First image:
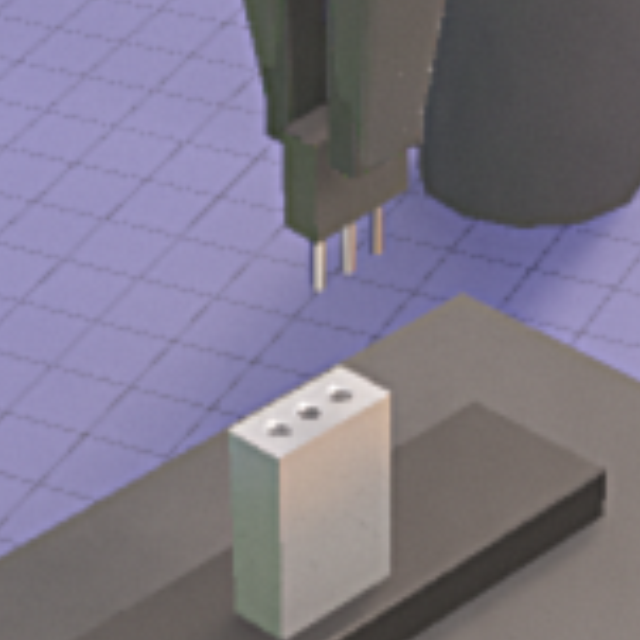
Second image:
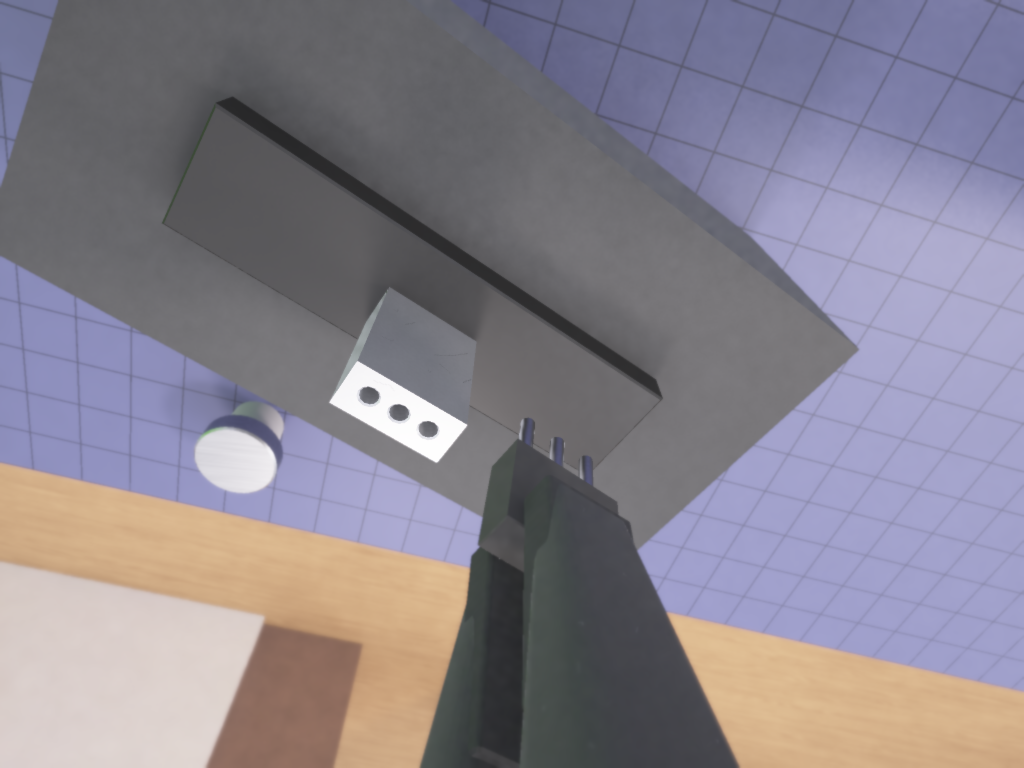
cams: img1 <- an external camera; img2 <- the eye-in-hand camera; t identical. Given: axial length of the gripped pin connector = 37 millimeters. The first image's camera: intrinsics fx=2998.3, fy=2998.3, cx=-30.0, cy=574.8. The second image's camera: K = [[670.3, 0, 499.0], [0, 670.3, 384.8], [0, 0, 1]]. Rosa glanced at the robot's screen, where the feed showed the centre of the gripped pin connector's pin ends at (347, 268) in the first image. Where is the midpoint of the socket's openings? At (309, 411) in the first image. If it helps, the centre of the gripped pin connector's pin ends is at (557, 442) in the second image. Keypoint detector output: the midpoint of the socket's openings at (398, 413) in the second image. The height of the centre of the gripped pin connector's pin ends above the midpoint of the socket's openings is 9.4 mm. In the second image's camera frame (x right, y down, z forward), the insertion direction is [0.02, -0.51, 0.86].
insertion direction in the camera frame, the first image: [0.08, 0.79, 0.61]
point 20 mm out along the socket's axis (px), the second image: (384, 466)
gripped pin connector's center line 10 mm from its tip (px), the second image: (555, 470)
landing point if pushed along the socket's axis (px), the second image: (555, 419)
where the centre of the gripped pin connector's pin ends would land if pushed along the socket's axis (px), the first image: (347, 308)
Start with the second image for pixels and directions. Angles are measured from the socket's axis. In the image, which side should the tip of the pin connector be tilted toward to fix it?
Left
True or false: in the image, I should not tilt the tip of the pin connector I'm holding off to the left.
False
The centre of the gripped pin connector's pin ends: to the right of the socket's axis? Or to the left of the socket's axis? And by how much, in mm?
right, 36.3 mm
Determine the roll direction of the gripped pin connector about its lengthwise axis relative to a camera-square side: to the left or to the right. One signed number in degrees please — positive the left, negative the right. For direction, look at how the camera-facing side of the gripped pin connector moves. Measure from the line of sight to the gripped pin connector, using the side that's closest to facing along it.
-35
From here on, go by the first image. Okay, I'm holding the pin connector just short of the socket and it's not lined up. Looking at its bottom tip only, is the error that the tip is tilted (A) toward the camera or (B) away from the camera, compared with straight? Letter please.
B
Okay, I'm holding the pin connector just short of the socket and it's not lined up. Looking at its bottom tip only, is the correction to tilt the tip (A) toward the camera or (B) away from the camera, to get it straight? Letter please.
A
